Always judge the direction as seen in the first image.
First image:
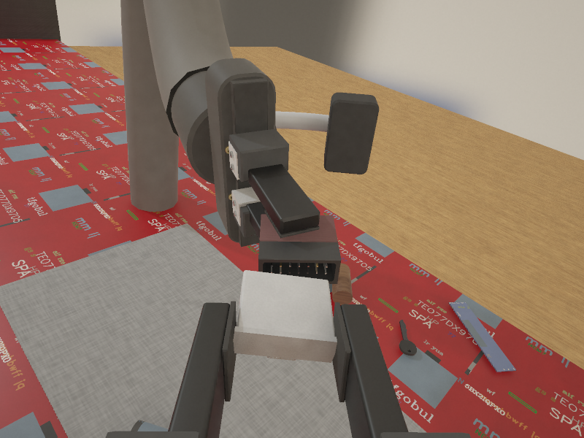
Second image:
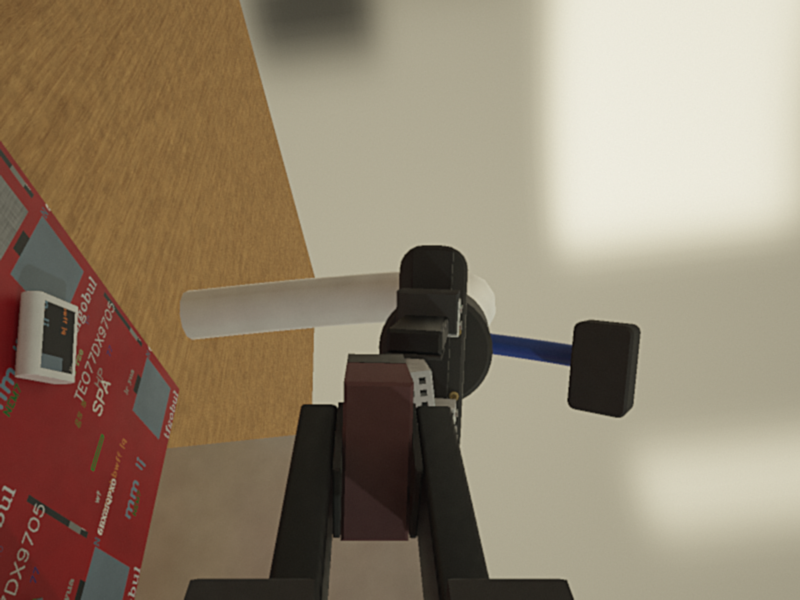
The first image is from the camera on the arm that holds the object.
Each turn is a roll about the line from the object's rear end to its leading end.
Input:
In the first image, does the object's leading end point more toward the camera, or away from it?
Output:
away

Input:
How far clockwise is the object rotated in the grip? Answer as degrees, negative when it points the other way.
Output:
+8
